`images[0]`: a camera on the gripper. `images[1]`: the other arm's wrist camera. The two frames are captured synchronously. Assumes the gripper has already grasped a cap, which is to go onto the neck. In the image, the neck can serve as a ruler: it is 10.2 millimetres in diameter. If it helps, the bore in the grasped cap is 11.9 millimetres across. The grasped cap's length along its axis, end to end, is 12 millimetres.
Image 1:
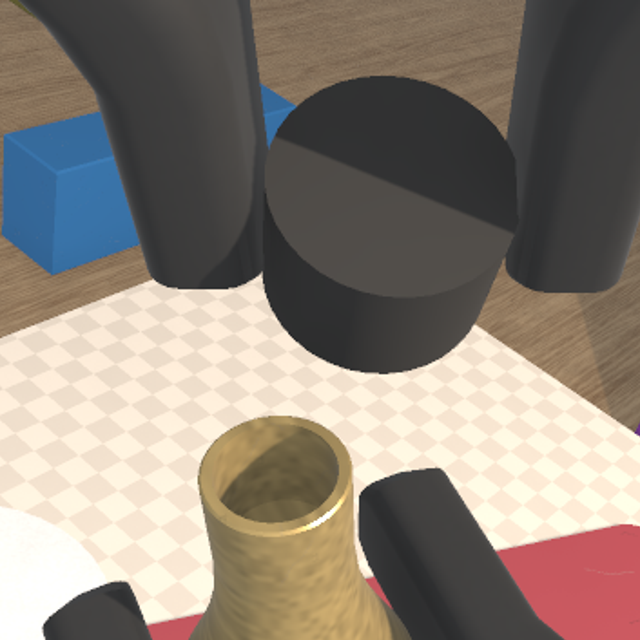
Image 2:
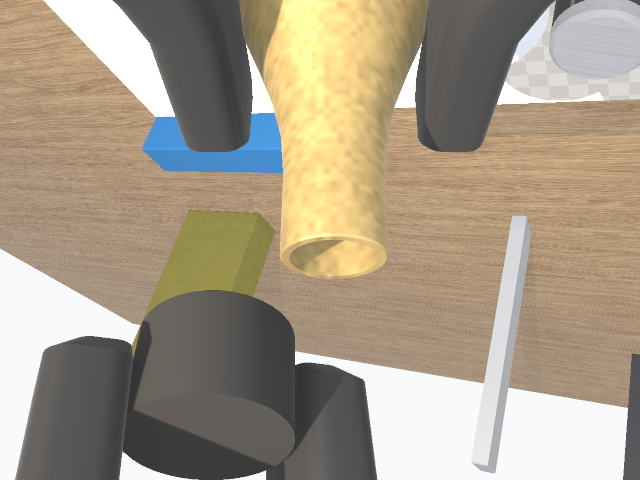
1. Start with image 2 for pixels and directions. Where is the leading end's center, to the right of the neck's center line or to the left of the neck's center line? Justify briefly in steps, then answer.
Leading end at (218, 338), neck at (334, 259)
Gap along the axis ≈ 4.7 mm
Pushed straight on, it lands at (222, 296)
Its miss has a component of 109.2 px to the left
Scale that way ≈ 9.9 px/mm
Offset = 109.2 / 9.9 = 11.0 mm
Final answer: left

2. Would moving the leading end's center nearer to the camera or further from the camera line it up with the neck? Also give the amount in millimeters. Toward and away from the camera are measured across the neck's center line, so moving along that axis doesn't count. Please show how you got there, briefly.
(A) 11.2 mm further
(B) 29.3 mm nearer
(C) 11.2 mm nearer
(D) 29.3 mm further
Image 2: leading end at (218, 338), neck at (334, 259)
Image 1: leading end at (374, 272), neck at (275, 471)
Let g be the gap along the axis, d the offset away from image 2's camera, and s the offset to the right in image 2
s ≈ -11.0 mm
In image 2 it looks 8.4 mm out along the axis: 0.92 g + 0.4 d + 0.04 s = 8.4
In image 1 it looks 13.3 mm out along the axis: 0.62 g + 0.77 d - 0.16 s = 13.3
Solving: g = 4.8 mm, d = 11.2 mm
Final answer: C

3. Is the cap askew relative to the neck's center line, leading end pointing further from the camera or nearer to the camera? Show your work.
If it were straight, the cap would be seen about 74° from end-on
It's seen about 53° from end-on
Its back end leans 74 - 53 = 21° nearer to the camera, so its leading end points further from the camera
Final answer: further

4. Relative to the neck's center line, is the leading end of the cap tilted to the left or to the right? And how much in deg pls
0°
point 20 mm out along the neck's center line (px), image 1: (249, 235)
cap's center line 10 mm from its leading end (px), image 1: (392, 196)
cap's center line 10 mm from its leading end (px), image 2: (209, 425)
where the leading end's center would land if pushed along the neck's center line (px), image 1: (374, 320)

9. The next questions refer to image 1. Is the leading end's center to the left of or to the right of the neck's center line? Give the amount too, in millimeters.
right, 7.5 mm

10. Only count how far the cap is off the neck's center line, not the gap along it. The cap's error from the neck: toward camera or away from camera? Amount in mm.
Away from camera, 13.9 mm.

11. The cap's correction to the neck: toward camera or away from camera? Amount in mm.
Toward camera, 13.9 mm.
